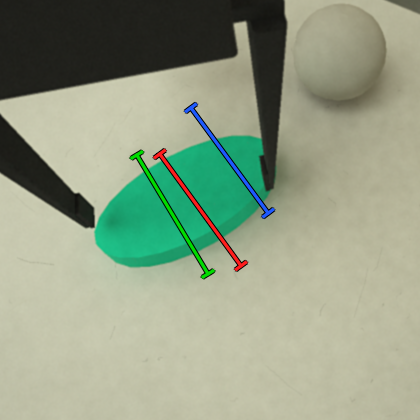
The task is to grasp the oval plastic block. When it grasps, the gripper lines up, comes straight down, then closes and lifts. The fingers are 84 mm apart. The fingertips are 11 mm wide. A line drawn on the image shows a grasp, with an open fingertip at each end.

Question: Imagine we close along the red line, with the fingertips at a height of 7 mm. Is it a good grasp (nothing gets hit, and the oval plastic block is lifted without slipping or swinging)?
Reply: Yes
